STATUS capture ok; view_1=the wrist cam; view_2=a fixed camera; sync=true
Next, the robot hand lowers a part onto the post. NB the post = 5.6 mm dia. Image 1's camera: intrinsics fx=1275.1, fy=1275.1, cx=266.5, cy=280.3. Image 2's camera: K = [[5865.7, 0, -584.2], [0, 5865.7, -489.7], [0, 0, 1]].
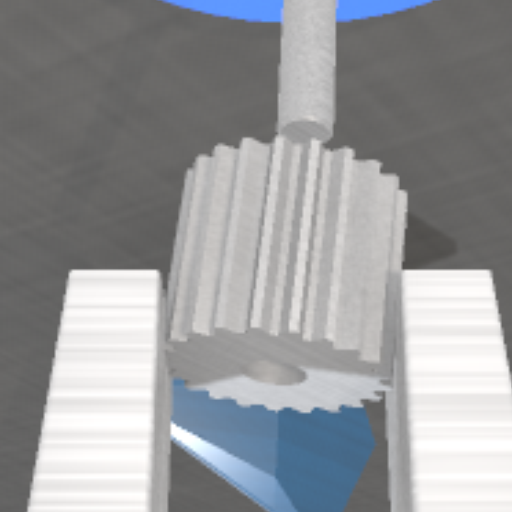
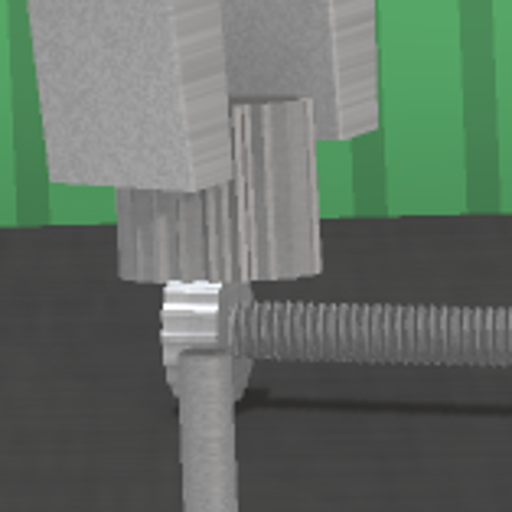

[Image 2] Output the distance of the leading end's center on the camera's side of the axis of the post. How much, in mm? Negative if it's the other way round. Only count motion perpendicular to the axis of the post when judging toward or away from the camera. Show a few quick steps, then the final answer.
Image 2: leading end at [220, 274], post at [203, 351]
Image 1: leading end at [296, 194], post at [305, 134]
Let g be the gap along the axis, d the offset away from image 2's camera, and s the offset to the right in image 2
s ≈ 2.1 mm
In image 2 it looks 8.0 mm out along the axis: 0.98 g + 0.19 d = 8.0
In image 1 it looks -0.7 mm across the axis (right is positive): -0.83 d - 0.55 s = -0.7
Solving: g = 8.3 mm, d = -0.5 mm
So: 0.5

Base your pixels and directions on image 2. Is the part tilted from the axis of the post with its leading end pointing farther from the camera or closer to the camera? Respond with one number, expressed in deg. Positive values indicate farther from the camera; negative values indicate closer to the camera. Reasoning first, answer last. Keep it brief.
If it were straight, the part would be seen about 80° from end-on
It's seen about 85° from end-on
Its back end leans 85 - 80 = 5° farther from the camera, so its leading end points closer to the camera
So: -5

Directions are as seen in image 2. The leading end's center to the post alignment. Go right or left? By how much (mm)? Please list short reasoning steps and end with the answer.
Leading end at [220, 274], post at [203, 351]
Gap along the axis ≈ 8.2 mm
Pushed straight on, it lands at [223, 351]
Its miss has a component of 20.0 px right
Scale that way ≈ 9.56 px/mm
Offset = 20.0 / 9.56 = 2.1 mm
So: left, 2.1 mm

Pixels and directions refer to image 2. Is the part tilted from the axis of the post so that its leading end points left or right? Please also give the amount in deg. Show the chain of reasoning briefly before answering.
Leading end at [220, 274]
10 mm back along its center line: [216, 179]
If it were straight, that would be at [216, 180]
The difference has a component of 0.4 px left
At about 9.57 px/mm, that's 0.4 / 9.57 = 0.0 mm
Its back end leans asin(0.0 / 10) = 0° that way
So: 0 degrees
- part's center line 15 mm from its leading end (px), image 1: [278, 340]
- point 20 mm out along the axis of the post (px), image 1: [298, 315]
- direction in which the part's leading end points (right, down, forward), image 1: [0.12, -0.91, 0.40]
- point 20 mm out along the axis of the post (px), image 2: [195, 163]
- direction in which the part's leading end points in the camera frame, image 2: [0.04, 1.00, -0.05]
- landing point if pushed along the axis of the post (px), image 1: [298, 122]

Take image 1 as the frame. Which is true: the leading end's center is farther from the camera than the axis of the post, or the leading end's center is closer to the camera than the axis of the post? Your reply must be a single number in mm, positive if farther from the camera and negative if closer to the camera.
-2.1

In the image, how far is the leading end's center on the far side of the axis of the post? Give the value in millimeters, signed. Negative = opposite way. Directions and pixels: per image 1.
-2.1
